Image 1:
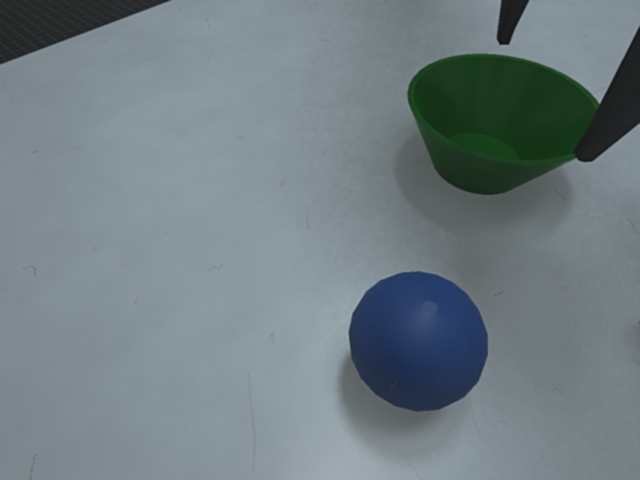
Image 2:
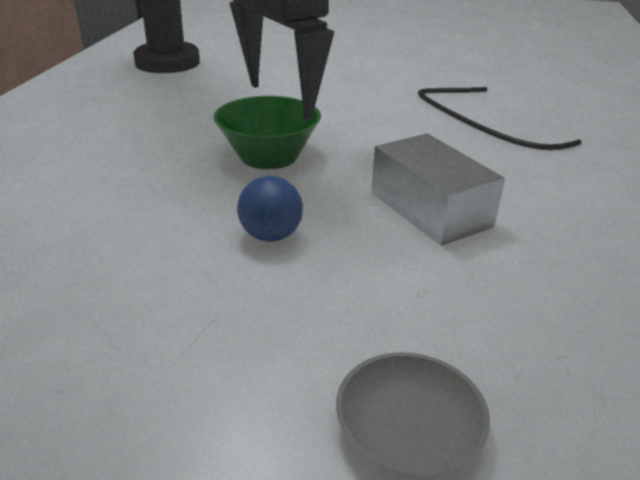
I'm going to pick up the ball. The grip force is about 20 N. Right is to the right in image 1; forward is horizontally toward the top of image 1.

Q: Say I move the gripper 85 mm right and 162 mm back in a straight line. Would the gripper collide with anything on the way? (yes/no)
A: no
